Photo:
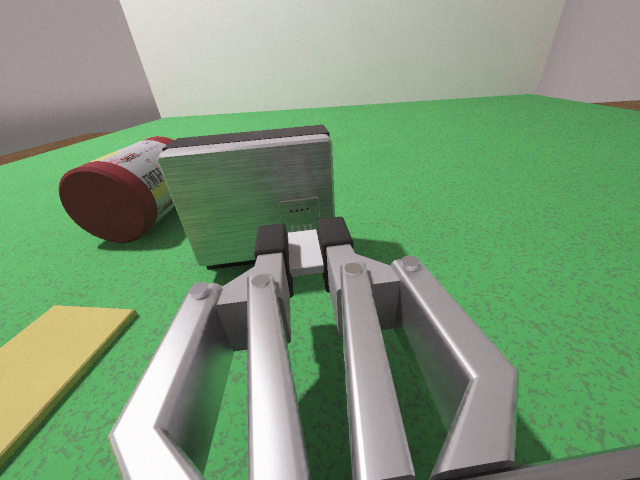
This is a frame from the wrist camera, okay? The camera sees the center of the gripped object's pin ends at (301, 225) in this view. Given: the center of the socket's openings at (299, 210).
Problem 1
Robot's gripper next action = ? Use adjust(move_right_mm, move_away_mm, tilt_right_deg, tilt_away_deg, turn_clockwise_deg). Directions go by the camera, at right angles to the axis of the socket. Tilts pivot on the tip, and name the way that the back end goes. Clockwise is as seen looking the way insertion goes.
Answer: adjust(0.0, -0.1, 0, 0, 0)
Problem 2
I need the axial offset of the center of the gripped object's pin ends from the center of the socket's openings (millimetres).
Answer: 15 mm
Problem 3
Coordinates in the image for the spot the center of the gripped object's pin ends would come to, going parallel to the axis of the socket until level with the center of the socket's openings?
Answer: (299, 210)
